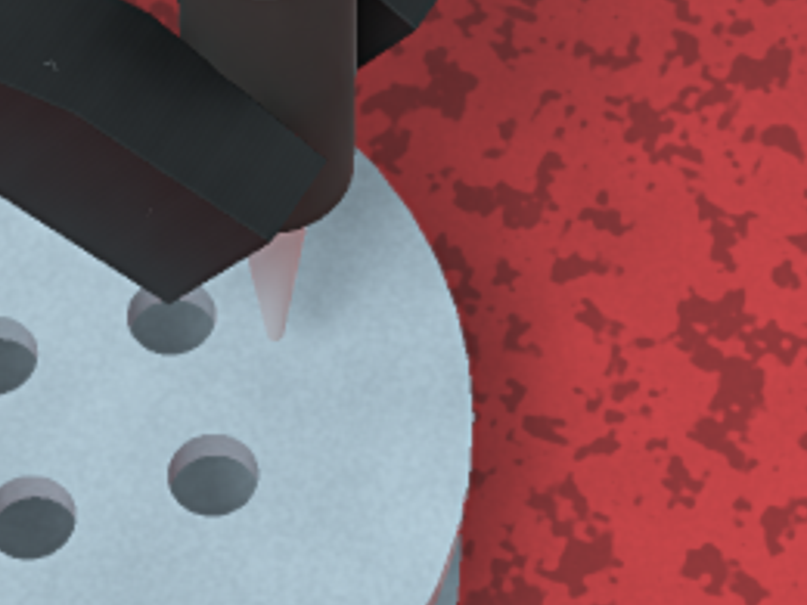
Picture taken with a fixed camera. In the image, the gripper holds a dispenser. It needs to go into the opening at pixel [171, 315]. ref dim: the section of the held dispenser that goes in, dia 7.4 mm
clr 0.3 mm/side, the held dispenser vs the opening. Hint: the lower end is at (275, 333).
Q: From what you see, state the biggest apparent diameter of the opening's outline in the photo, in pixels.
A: 89 px

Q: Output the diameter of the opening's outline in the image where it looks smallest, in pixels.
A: 78 px

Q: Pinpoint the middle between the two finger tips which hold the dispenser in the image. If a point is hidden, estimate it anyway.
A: (318, 129)

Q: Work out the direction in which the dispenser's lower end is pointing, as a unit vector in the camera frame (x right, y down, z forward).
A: [-0.04, 0.51, 0.86]

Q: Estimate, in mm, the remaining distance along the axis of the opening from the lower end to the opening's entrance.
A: 12.6 mm

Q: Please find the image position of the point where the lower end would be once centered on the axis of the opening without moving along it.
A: (166, 247)

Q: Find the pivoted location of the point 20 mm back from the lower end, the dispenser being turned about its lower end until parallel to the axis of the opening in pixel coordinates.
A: (272, 218)

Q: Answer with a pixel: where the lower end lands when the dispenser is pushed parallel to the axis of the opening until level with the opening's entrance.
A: (276, 399)

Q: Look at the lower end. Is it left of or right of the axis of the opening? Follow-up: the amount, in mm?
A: Right, 9.0 mm

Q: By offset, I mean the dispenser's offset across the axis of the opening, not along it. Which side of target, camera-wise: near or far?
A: Near.

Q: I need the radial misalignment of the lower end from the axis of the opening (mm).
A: 12.7 mm
